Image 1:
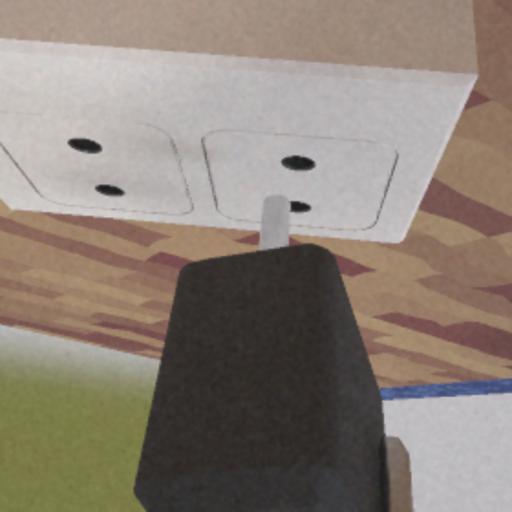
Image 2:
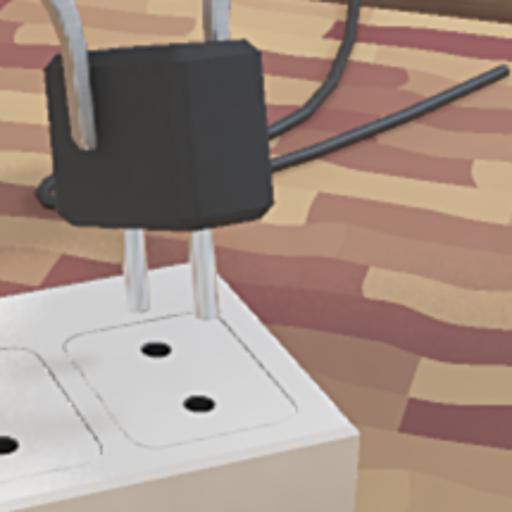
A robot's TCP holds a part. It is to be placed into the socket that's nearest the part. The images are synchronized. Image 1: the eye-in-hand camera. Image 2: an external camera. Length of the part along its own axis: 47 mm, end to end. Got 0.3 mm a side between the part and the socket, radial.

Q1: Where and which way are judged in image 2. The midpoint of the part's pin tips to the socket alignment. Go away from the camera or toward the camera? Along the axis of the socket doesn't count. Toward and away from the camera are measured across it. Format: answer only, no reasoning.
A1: toward

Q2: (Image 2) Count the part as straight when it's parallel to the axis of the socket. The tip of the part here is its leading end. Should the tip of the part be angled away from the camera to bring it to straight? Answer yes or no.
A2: yes

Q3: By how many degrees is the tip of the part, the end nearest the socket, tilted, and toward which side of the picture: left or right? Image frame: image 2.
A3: 7.0° to the right

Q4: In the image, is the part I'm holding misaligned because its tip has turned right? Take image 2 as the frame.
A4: Yes

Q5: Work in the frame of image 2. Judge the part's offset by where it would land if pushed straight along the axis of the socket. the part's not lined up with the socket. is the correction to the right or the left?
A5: to the right

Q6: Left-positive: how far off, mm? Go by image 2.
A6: 1.1 mm

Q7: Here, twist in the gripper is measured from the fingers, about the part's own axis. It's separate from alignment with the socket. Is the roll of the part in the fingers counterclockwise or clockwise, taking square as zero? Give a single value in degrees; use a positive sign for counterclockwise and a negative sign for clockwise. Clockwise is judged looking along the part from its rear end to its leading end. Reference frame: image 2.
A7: 17.1

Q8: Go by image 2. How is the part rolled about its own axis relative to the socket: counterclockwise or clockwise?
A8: counterclockwise
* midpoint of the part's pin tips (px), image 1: (292, 242)
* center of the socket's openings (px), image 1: (297, 186)
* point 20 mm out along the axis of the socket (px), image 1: (287, 301)
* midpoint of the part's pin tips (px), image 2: (172, 315)
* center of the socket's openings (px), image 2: (177, 376)
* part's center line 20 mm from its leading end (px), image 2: (162, 202)
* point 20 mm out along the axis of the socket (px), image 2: (180, 278)
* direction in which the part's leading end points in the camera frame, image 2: [0.09, 0.99, 0.07]
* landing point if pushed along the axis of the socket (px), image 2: (171, 368)
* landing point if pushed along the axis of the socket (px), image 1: (297, 180)
